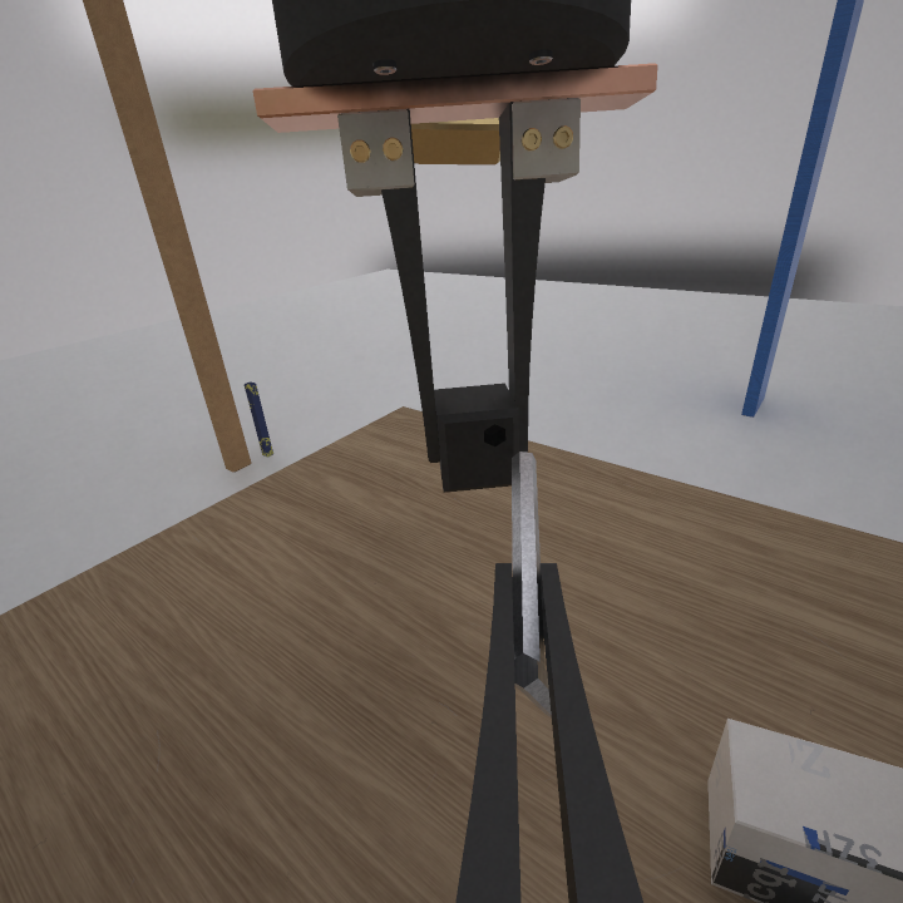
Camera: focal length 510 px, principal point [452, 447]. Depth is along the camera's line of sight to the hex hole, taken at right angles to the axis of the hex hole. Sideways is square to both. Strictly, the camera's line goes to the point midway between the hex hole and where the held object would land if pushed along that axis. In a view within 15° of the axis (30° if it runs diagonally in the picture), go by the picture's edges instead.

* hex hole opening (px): [494, 435]
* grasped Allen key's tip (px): [523, 458]
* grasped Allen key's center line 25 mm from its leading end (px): [525, 531]
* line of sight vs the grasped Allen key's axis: 49 degrees
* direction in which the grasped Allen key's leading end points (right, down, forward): [0.07, -0.74, 0.67]
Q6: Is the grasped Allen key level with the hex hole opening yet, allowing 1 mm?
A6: no
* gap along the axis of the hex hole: 9.0 mm
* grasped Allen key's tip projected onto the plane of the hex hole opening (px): [517, 445]
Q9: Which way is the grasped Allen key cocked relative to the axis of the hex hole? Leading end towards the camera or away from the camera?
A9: towards
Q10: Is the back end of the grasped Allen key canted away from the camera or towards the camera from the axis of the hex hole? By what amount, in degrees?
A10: 18 degrees away
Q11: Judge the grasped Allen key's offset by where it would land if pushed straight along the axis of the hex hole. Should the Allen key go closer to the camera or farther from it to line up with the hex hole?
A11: Closer
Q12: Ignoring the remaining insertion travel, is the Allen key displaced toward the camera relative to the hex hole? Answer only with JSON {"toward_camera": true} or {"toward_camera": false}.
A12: {"toward_camera": false}
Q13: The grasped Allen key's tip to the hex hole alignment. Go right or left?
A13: left
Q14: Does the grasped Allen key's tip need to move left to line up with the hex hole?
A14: yes
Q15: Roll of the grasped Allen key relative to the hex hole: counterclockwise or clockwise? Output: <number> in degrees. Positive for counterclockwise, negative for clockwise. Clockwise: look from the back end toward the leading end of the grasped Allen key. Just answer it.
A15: 21
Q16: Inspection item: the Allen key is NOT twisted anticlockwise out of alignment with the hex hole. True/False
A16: False
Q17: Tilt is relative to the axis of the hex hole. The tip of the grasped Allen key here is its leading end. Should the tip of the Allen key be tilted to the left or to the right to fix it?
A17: The tip should be tilted to the left.
